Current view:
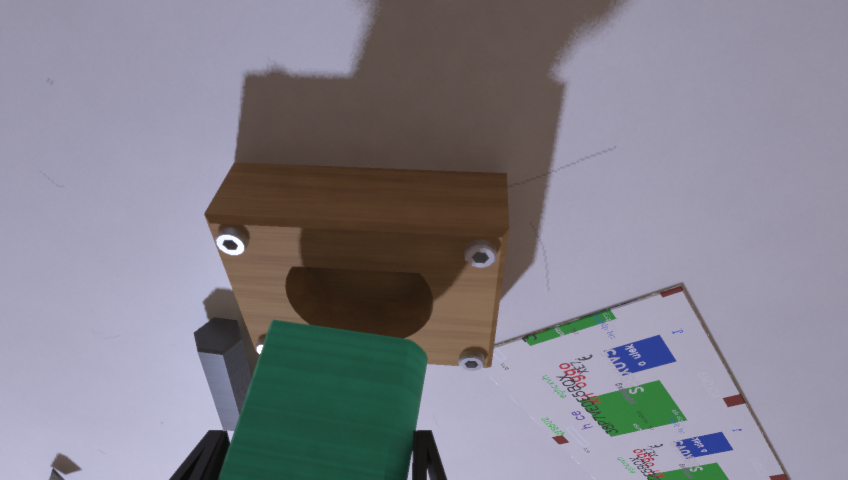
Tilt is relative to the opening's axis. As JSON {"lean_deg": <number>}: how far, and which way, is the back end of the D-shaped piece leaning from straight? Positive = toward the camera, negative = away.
{"lean_deg": -17}
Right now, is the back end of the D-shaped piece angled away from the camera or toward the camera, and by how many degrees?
Away from the camera, 17 degrees
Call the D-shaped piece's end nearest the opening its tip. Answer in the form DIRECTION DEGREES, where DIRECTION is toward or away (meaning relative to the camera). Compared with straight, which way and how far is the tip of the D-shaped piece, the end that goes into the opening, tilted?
toward 17
